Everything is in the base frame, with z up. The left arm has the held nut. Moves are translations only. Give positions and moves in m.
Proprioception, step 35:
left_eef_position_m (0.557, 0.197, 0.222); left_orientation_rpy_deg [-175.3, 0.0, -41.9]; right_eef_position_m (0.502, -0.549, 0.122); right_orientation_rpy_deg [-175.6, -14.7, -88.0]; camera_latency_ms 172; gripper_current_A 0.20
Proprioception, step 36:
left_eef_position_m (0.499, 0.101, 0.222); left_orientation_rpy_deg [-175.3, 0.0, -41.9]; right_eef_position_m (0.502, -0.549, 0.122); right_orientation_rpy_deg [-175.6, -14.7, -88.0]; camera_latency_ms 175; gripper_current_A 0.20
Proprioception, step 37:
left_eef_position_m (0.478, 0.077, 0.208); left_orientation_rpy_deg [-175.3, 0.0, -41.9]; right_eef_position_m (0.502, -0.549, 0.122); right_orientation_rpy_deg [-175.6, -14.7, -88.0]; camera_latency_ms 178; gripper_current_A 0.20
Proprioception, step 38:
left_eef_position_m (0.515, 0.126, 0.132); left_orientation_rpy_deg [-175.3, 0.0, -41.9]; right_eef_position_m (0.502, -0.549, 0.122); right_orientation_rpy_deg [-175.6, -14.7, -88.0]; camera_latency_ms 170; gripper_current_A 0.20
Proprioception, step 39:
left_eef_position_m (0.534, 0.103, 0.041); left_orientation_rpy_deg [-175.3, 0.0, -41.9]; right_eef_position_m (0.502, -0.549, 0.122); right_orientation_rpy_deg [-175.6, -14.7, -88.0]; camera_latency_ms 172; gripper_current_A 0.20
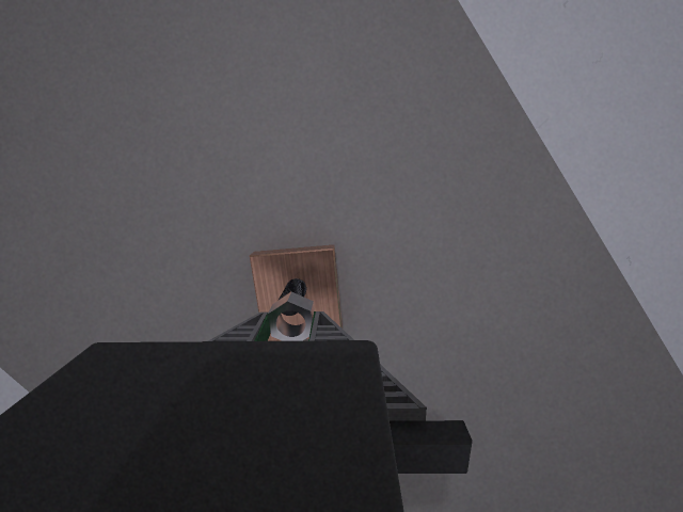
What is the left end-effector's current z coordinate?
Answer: 0.041
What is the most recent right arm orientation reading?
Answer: [-175.6, -14.7, -88.0]
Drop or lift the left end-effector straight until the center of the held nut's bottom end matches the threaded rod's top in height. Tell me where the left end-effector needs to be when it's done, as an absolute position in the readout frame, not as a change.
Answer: (0.534, 0.103, 0.036)
